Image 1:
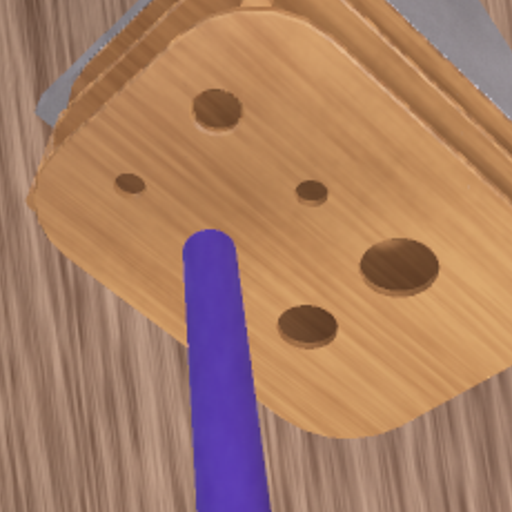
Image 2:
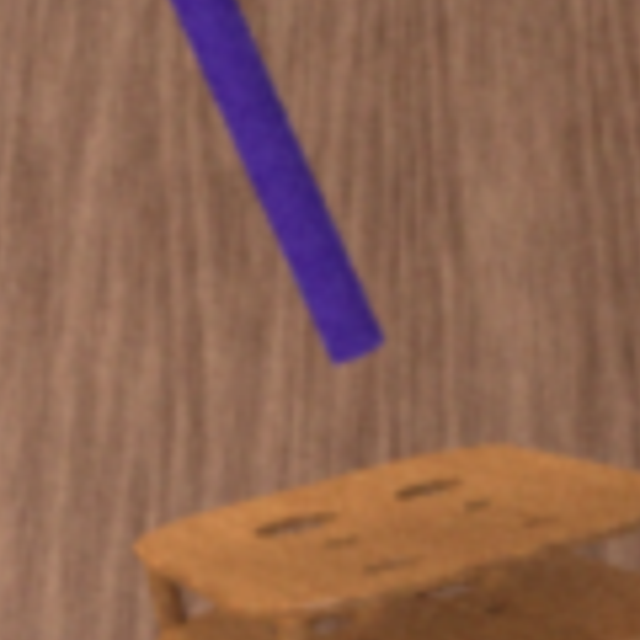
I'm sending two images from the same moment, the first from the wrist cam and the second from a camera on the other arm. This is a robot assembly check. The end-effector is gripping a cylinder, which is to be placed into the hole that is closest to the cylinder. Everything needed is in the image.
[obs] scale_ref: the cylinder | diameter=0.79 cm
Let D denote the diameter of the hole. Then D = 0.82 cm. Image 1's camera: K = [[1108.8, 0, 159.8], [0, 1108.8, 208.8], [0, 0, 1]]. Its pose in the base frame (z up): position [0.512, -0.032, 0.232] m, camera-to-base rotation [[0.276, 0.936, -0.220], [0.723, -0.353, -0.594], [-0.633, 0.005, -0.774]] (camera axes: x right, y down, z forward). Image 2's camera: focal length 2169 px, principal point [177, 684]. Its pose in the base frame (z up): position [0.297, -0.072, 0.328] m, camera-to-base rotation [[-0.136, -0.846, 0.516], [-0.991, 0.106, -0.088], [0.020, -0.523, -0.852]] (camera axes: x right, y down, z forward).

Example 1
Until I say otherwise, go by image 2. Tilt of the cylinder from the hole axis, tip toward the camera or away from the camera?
Away

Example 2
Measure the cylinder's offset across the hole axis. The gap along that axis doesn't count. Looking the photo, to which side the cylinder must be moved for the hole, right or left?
Left

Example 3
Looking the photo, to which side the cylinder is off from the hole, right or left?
Right

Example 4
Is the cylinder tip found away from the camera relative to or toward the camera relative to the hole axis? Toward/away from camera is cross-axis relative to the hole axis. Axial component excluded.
Away

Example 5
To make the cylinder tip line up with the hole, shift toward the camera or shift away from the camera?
Toward
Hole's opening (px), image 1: [216, 113]
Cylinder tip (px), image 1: [209, 252]
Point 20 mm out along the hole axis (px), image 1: [202, 185]
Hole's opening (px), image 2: [392, 562]
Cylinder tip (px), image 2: [359, 352]
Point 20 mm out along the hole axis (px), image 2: [363, 419]
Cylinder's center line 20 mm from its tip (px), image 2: [299, 216]
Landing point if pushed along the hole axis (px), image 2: [399, 551]
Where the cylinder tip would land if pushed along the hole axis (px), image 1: [228, 144]

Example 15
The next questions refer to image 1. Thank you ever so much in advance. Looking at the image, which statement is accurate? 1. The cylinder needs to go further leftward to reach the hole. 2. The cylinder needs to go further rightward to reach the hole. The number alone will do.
1

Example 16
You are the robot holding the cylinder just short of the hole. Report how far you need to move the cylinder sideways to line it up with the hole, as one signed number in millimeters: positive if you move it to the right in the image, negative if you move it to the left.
-2.8 mm
